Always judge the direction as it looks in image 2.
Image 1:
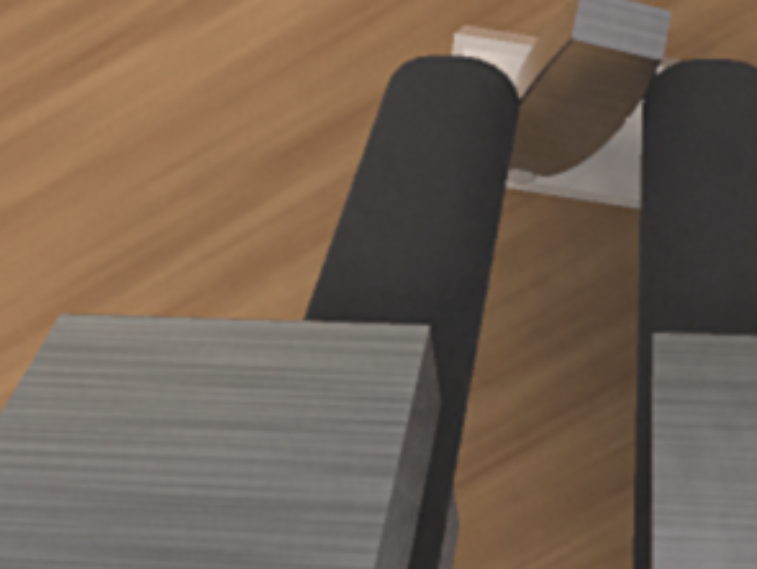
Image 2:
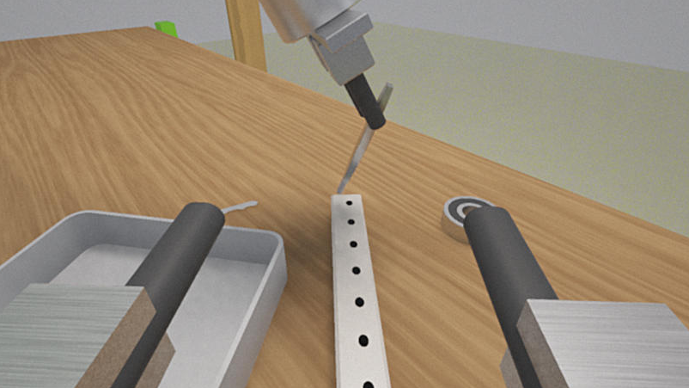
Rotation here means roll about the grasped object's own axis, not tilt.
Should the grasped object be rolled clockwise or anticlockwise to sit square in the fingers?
anticlockwise
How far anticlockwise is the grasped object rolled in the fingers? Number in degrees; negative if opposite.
-10
